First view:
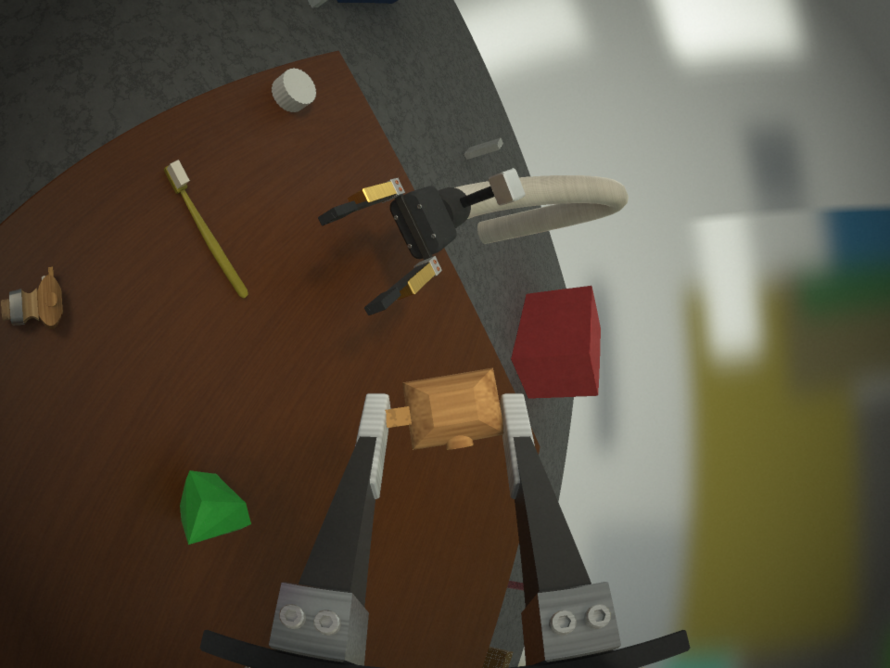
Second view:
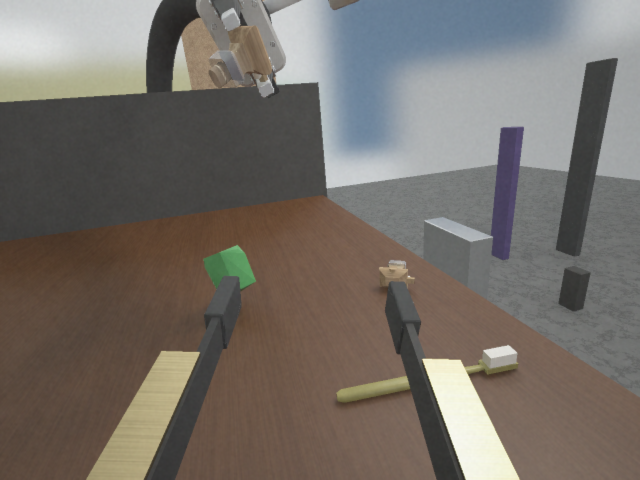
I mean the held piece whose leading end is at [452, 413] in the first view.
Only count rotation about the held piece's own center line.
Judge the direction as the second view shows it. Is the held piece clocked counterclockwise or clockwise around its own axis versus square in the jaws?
Clockwise
